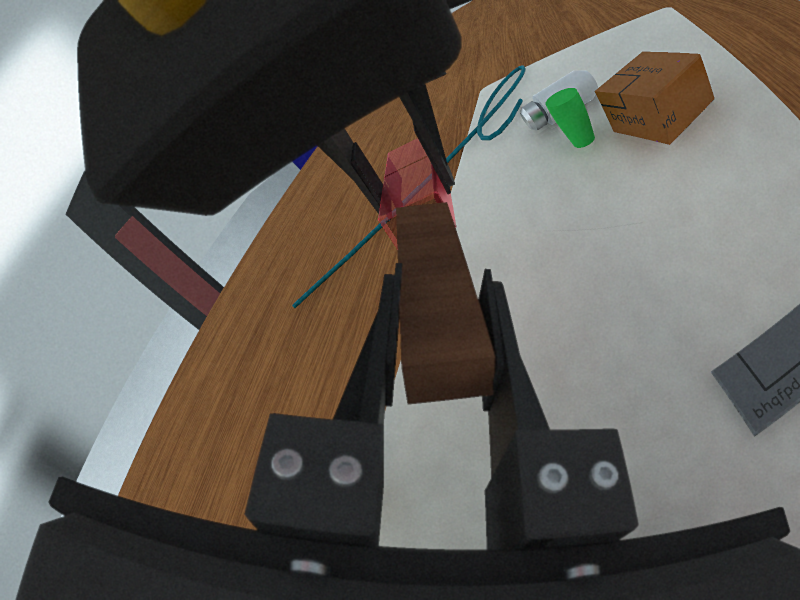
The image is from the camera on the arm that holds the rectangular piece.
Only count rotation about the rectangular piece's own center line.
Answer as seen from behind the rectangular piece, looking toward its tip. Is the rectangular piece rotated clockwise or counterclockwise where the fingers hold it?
counterclockwise
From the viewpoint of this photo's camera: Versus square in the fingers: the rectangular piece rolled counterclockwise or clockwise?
counterclockwise
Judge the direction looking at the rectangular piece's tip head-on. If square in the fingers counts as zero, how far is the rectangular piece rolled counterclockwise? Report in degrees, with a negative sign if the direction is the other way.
-9
